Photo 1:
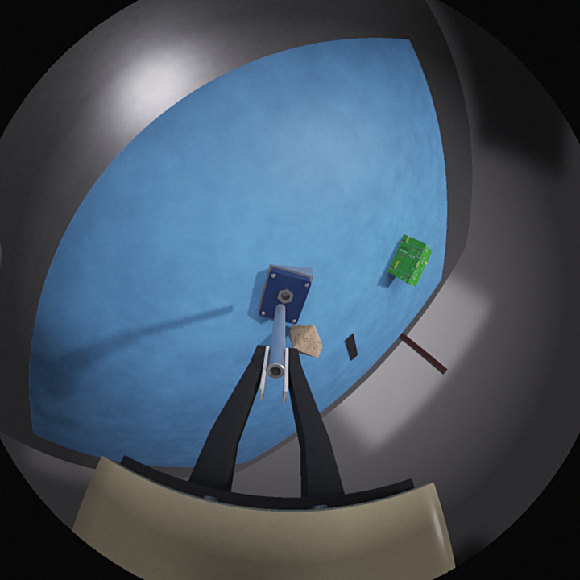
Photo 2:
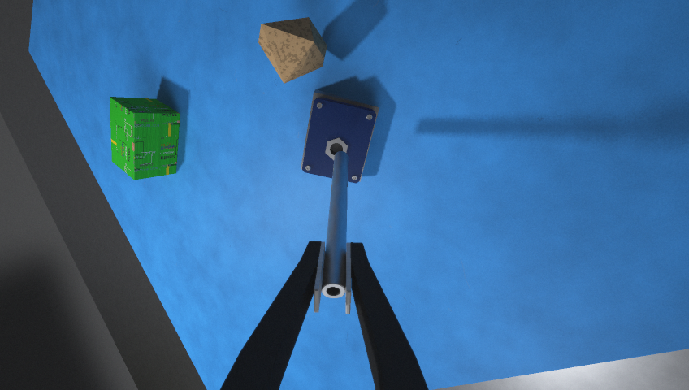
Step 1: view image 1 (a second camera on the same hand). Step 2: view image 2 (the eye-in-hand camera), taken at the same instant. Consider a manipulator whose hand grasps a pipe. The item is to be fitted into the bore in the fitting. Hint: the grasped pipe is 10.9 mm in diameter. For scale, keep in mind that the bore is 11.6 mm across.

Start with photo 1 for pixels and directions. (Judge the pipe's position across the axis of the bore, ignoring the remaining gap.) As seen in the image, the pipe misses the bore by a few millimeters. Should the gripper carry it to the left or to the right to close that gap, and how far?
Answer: To the right, 4.8 mm
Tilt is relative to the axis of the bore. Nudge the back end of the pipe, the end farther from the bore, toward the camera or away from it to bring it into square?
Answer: Away from it
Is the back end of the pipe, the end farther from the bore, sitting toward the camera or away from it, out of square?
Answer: Toward the camera
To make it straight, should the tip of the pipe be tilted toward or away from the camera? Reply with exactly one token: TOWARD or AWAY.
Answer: TOWARD
